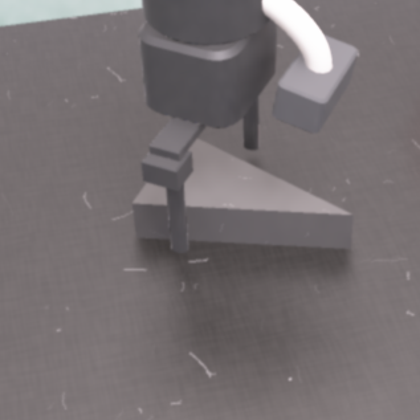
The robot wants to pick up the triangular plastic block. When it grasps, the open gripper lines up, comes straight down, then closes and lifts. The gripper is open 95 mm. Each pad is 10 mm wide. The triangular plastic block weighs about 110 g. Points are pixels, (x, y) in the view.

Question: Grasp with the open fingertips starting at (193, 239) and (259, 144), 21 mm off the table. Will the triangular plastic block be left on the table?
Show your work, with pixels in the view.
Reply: Way in: clear.
The fingers overlap it by 6 mm from their tips.
Width at the pads: 46 mm
Once gripped, the pads press on it about 15° from head-on.
Weight: about 110 g
Center of mass: (222, 199), 3 mm horizontally from the middle of where it's gripped
The pads can hold that.
Answer: No
